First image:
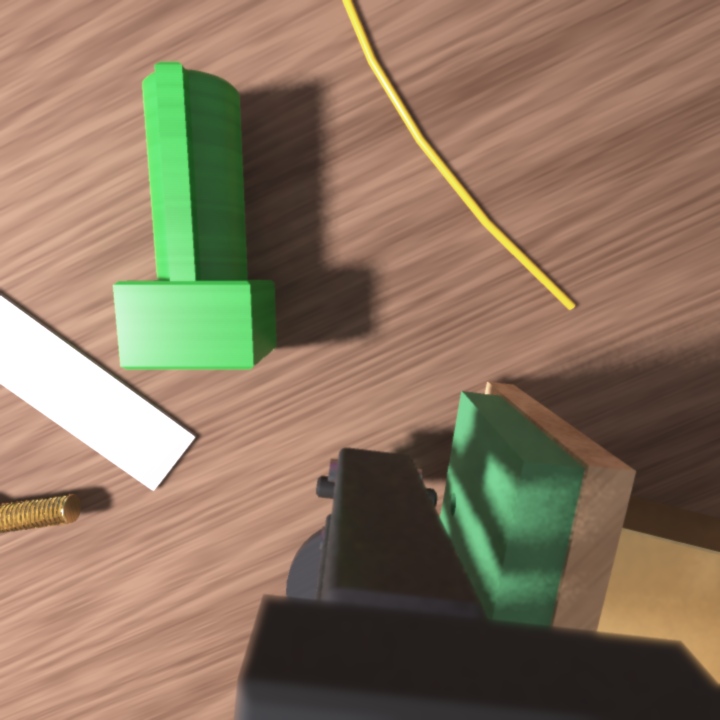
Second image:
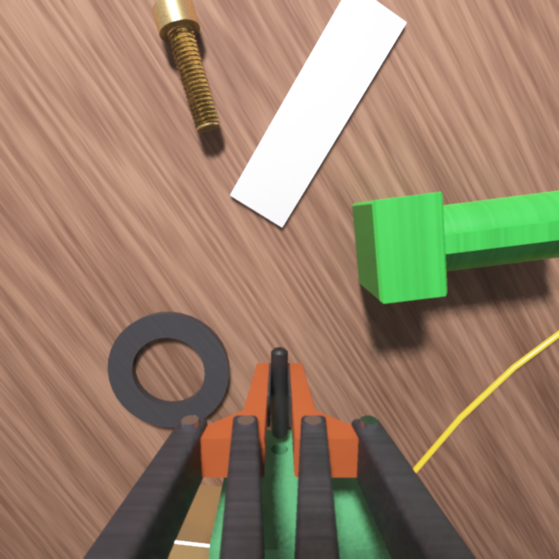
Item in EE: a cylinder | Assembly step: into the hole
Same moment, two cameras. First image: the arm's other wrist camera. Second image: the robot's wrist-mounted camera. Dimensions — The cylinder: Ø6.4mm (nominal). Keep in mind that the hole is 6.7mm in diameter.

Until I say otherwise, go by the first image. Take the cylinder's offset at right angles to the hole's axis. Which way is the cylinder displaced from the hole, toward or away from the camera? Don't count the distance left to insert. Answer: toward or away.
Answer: away
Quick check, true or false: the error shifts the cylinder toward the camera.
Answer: False
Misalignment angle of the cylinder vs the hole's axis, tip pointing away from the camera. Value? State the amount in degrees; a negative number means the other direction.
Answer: 0
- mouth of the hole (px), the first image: [453, 504]
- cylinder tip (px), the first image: [435, 499]
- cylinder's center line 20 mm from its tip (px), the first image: [369, 492]
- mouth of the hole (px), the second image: [279, 449]
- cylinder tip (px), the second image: [279, 435]
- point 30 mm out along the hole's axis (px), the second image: [279, 377]
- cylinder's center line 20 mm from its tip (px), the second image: [279, 388]
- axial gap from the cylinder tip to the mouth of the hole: 0.0050 m
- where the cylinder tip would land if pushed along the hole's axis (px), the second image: [279, 446]
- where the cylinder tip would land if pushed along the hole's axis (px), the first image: [452, 501]
